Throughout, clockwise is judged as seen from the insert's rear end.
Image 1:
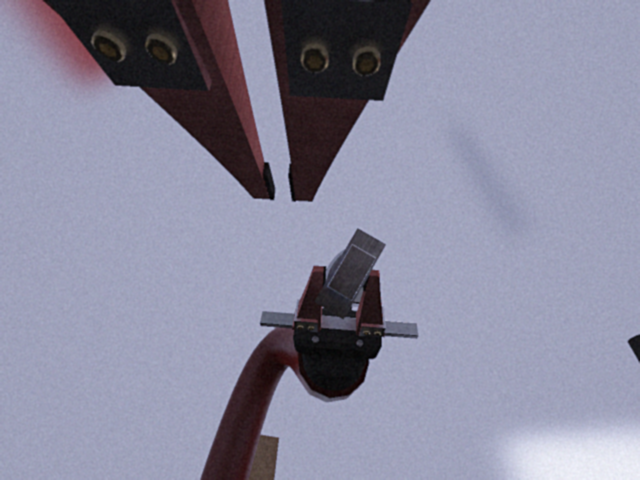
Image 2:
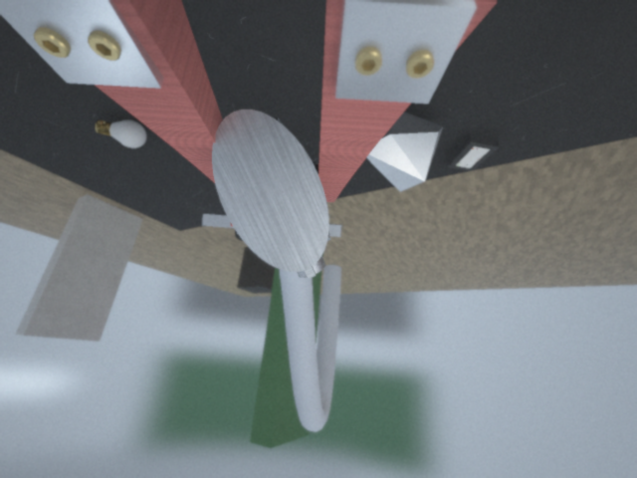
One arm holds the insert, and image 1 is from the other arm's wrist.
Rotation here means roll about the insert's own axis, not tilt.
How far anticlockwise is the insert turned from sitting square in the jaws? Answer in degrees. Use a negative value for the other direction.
+27
